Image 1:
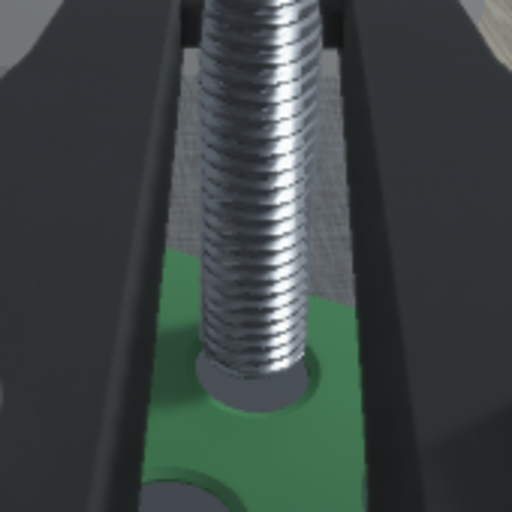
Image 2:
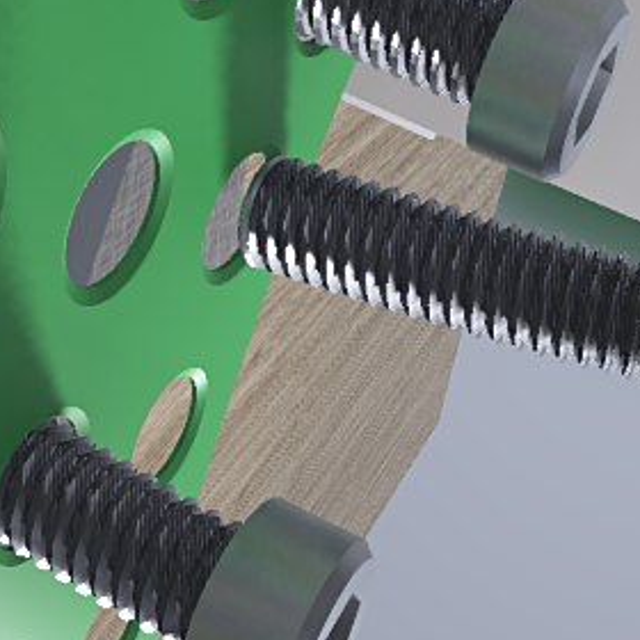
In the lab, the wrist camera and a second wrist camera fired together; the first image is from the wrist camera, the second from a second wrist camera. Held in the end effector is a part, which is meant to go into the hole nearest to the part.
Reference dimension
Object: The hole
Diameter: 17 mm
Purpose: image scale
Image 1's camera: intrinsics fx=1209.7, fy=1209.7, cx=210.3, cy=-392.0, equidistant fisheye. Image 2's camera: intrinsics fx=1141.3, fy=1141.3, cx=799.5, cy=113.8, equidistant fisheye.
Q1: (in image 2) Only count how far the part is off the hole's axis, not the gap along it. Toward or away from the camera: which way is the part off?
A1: Away from the camera
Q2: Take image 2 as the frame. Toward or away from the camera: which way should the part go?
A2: Toward the camera
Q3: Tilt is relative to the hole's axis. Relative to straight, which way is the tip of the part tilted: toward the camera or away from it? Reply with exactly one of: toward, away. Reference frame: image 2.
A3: away
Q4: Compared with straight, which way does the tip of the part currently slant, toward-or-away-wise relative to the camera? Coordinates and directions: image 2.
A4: Away from the camera
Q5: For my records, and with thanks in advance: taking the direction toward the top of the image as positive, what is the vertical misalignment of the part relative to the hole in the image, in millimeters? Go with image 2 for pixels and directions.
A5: +2.0 mm
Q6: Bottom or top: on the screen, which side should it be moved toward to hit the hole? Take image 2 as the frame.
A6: bottom
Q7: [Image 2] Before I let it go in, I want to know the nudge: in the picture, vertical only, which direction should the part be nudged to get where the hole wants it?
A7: Down
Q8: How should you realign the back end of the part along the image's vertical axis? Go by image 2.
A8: Tilt it down
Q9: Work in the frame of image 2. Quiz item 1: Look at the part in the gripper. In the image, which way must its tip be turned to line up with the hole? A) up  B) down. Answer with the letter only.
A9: A
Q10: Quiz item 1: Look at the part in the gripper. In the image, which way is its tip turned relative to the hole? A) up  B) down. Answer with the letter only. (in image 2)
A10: B
